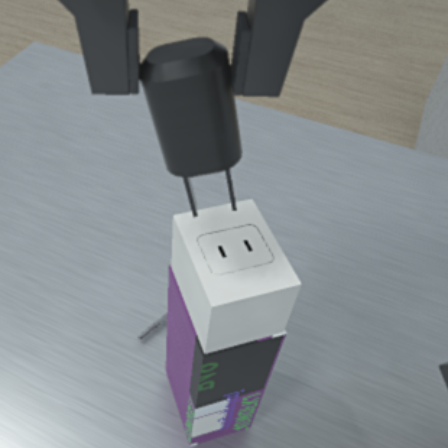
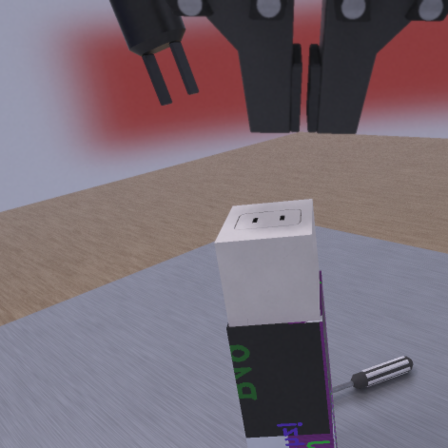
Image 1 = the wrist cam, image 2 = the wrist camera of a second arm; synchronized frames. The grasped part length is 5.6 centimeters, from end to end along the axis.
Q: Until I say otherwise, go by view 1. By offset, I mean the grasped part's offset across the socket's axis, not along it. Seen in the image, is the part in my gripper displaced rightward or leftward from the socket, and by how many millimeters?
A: Leftward, 10.1 mm

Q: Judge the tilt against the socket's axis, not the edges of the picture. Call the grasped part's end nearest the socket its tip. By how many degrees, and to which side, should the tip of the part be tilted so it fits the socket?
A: 13° to the left

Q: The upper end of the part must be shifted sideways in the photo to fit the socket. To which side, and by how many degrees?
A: Right, 13°

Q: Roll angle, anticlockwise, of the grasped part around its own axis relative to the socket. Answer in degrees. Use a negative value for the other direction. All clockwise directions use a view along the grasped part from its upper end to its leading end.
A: -16

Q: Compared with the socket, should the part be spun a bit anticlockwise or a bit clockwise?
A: anticlockwise

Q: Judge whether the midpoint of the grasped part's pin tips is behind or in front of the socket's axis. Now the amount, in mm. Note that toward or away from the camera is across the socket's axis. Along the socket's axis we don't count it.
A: 33.3 mm in front

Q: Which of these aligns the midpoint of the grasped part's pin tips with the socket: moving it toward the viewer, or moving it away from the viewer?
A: Away
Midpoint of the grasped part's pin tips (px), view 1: (214, 207)
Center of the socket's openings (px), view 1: (235, 248)
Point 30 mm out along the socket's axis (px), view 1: (243, 202)
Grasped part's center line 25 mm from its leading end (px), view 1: (201, 148)
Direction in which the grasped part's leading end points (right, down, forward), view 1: [0.21, 0.65, 0.73]
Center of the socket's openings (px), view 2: (268, 219)
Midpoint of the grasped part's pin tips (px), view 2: (180, 99)
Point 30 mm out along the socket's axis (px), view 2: (260, 154)
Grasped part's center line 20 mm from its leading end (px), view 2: (159, 44)
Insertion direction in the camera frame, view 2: [0.11, 0.91, 0.40]
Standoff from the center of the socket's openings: 58.1 mm
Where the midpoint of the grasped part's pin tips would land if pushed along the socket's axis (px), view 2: (206, 242)
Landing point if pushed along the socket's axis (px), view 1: (202, 305)

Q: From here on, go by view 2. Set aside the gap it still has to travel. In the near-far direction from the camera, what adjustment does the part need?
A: Move it farther from the camera.

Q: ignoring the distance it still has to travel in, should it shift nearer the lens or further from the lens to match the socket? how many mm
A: further from the lens, 19.8 mm
